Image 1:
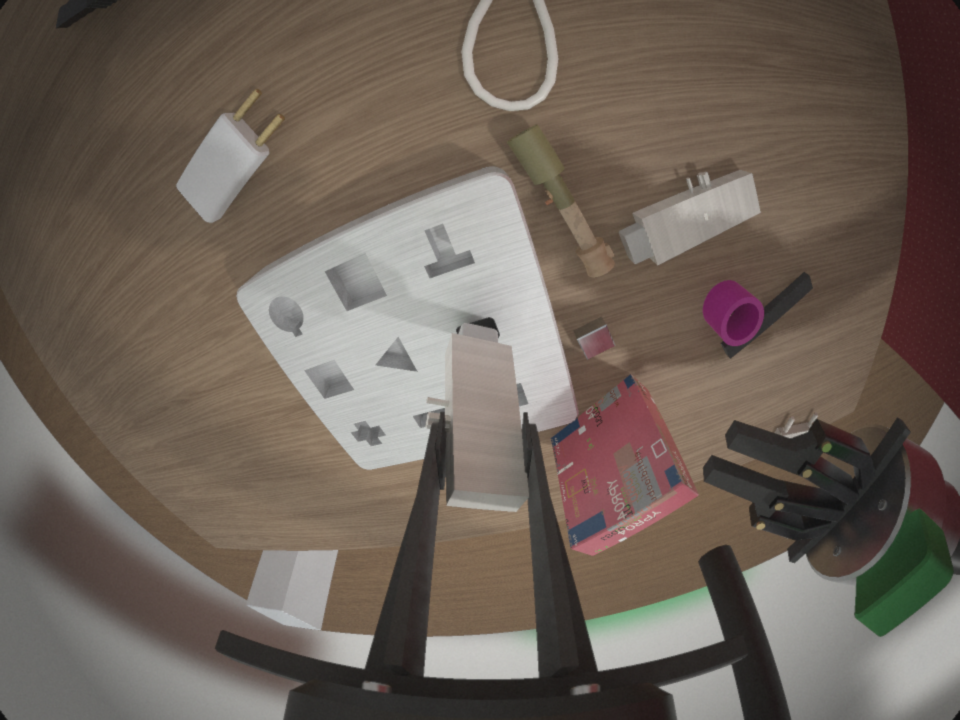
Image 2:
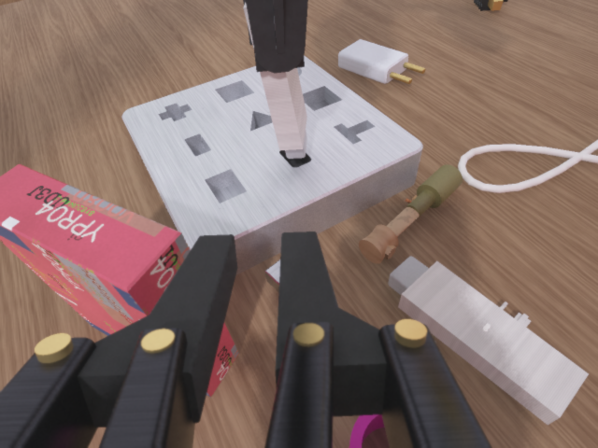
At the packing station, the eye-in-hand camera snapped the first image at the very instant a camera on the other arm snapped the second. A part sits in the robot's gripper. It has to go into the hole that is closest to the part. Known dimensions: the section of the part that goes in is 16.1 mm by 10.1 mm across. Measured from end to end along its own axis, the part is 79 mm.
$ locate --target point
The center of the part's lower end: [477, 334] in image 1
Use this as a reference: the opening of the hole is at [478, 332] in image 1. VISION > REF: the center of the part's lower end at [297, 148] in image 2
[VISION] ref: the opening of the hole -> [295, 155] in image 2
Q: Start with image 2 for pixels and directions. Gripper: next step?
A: Tilt the part's back end 6° to the right and 3° further from the camera, pivoting on its leading end. Twist it 36° anticlockwise, as seen from its back end. Move the part 2 mm to the left. Then push it straight in.

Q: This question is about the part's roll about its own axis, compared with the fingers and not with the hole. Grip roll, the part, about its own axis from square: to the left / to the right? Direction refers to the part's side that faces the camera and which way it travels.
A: left
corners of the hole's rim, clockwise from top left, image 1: [454, 327], [492, 315], [501, 337], [463, 349]
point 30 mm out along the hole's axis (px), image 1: [478, 373]
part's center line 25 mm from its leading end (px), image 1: [479, 374]
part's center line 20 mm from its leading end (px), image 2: [290, 118]
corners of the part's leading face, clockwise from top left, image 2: [290, 139], [307, 138], [304, 157], [287, 158]
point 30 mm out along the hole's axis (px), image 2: [290, 107]
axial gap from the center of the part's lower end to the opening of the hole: 4 mm
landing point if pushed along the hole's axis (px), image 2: [298, 154]
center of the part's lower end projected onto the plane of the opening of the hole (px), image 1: [477, 329]
